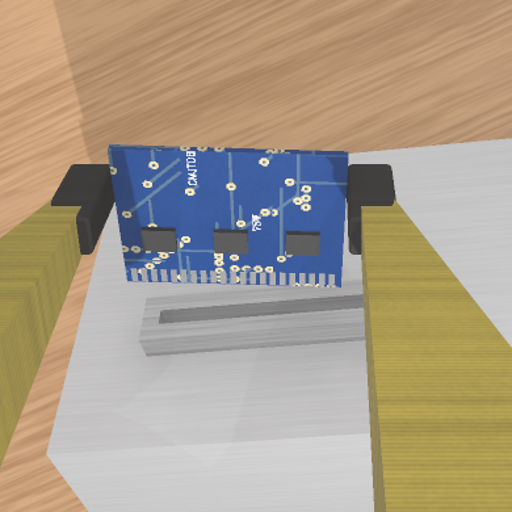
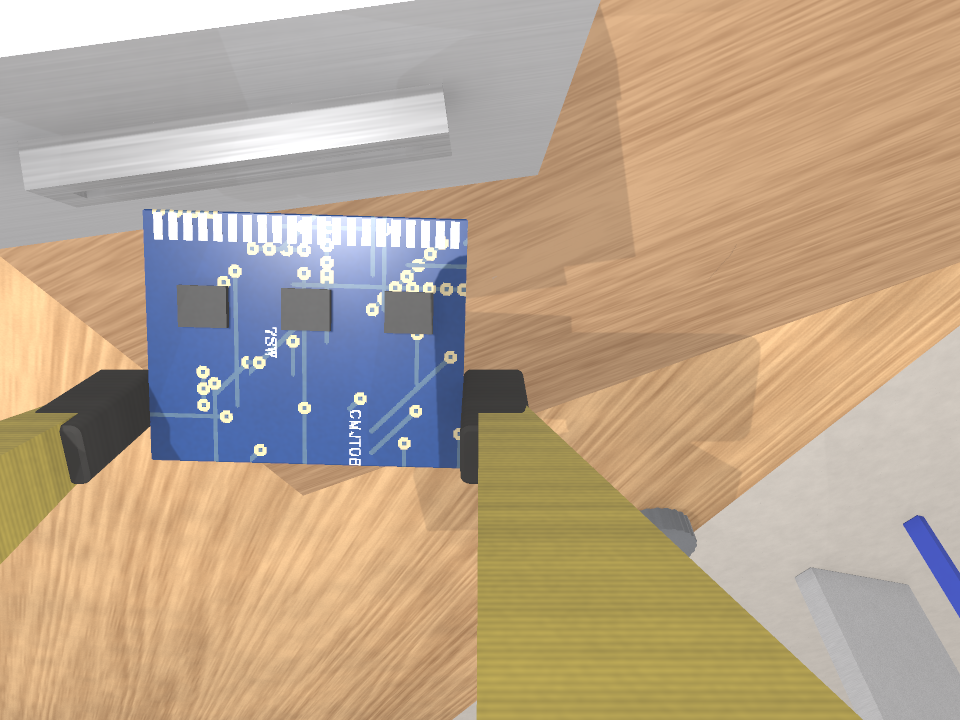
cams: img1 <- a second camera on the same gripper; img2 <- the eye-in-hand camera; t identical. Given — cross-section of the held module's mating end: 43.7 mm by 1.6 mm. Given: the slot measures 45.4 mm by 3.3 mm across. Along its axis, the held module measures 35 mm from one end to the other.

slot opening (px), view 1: (266, 308)
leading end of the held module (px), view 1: (234, 282)
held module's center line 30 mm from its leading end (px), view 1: (229, 170)
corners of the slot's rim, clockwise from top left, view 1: (160, 310), (375, 293), (376, 306), (158, 323)
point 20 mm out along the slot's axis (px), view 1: (247, 247)
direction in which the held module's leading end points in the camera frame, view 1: [-0.03, 0.81, 0.59]
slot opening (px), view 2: (251, 172)
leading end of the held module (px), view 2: (307, 214)
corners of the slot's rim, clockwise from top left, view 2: (72, 193), (422, 144), (424, 152), (87, 198)
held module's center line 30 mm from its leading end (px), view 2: (307, 430)
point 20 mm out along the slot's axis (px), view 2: (273, 323)
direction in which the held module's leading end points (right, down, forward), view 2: [0.03, -0.99, -0.13]
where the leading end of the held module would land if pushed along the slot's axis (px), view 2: (301, 172)
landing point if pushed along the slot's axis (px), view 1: (240, 298)

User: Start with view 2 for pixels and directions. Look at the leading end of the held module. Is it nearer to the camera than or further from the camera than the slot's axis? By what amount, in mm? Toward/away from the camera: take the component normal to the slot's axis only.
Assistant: further, 1.4 mm

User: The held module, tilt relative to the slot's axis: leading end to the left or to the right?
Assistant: right

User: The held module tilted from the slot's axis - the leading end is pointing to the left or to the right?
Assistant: right

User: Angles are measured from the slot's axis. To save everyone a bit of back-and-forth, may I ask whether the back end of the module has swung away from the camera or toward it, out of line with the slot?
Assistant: Away

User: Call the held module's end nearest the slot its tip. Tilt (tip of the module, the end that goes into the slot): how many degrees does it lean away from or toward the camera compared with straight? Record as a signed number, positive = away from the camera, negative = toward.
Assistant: -8°

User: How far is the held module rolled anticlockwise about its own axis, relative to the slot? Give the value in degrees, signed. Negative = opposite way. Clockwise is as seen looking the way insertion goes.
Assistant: 0

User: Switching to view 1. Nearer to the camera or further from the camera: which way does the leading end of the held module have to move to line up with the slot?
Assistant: nearer

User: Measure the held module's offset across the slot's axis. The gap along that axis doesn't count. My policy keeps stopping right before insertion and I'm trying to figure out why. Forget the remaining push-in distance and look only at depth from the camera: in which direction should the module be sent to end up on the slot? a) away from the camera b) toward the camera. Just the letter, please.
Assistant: b
